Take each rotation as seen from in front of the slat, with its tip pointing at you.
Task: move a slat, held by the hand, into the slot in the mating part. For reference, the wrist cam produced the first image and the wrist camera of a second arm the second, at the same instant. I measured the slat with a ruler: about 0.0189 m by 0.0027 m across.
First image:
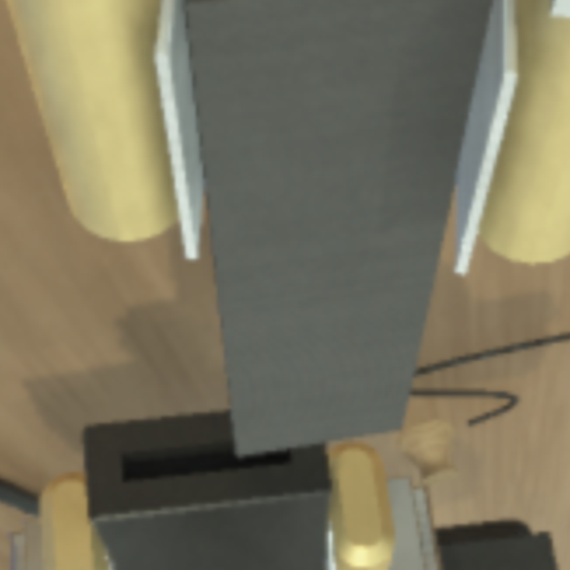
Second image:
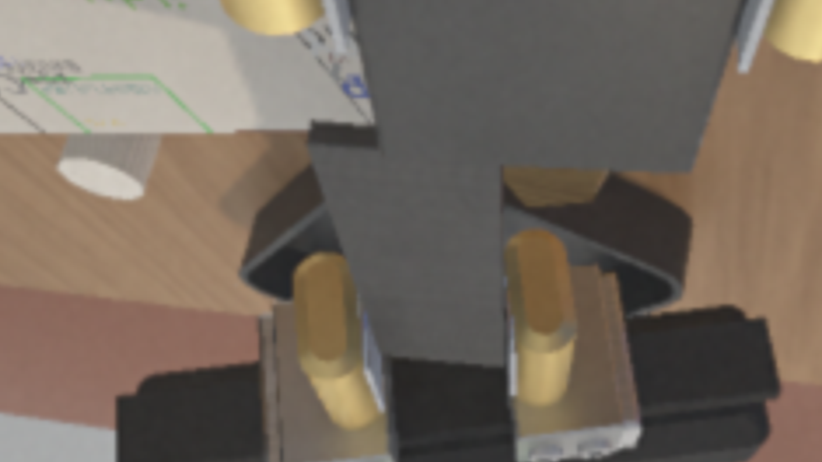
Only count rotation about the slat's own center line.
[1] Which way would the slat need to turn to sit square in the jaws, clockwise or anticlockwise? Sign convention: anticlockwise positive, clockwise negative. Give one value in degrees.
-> 13

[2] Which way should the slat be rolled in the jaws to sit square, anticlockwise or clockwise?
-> Anticlockwise
